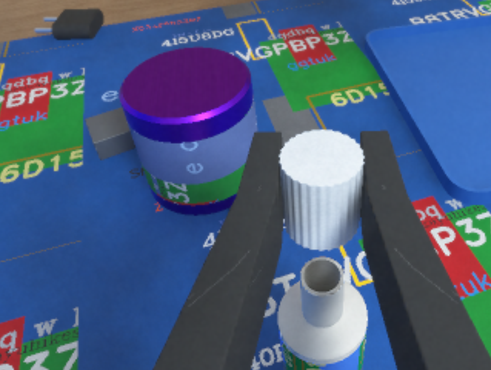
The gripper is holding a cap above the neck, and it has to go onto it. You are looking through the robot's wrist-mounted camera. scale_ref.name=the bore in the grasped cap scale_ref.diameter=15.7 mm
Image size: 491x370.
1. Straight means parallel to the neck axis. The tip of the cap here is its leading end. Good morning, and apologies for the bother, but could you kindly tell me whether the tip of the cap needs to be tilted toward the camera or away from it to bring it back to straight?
Away
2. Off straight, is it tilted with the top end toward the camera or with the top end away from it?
Top away
